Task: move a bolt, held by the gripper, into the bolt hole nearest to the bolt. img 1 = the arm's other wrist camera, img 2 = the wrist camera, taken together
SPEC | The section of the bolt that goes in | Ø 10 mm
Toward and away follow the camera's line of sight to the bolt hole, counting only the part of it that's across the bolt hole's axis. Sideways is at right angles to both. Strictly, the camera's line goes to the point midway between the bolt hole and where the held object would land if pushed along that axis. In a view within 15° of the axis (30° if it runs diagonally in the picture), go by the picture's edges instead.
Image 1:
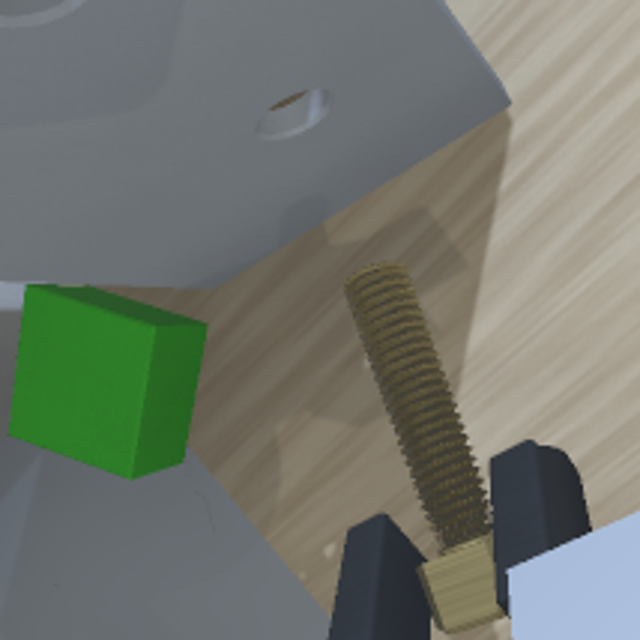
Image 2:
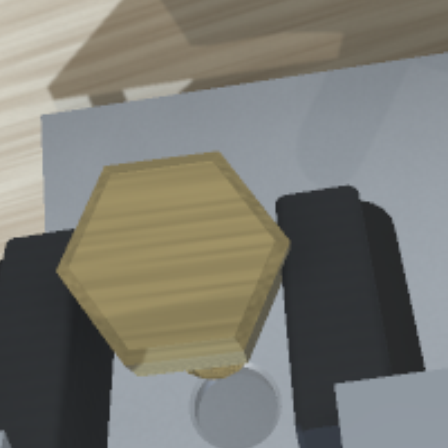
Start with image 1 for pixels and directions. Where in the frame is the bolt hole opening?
[295, 115]

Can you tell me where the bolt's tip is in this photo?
[374, 277]

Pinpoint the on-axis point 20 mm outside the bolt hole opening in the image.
[360, 246]

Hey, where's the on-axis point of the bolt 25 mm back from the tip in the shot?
[432, 439]

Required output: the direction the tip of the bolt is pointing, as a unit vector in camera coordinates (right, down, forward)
[-0.34, -0.93, 0.12]

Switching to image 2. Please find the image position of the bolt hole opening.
[235, 404]

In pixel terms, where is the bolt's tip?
[212, 337]

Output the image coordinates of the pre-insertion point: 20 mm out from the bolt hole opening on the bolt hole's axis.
[215, 356]

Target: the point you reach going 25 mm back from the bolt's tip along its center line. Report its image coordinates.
[196, 305]

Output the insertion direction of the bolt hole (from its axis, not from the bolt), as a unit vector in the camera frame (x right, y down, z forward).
[0.15, 0.43, 0.89]

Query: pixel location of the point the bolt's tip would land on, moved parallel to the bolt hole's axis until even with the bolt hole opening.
[237, 399]

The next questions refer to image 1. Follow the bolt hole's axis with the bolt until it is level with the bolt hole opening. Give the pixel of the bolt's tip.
[295, 118]

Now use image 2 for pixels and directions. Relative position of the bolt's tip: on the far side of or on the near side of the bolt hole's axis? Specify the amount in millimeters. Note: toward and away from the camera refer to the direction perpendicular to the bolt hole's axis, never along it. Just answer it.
0.6 mm to the far side

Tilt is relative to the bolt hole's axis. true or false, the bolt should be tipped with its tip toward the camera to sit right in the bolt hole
true

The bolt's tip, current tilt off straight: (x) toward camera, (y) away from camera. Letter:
y
